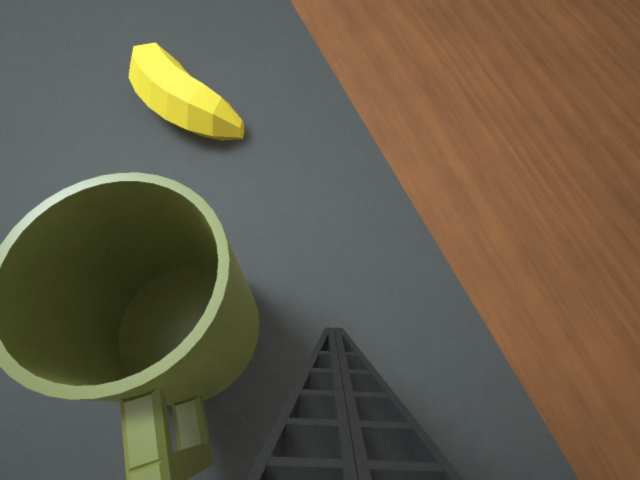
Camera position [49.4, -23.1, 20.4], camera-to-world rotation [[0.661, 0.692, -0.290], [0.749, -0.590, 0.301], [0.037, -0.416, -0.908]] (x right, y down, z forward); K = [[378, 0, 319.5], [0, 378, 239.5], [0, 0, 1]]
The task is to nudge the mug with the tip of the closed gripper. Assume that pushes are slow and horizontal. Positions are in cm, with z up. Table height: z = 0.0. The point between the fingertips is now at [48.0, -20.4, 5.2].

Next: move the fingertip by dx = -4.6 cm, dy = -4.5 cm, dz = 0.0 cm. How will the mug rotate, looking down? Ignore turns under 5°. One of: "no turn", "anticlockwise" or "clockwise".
no turn
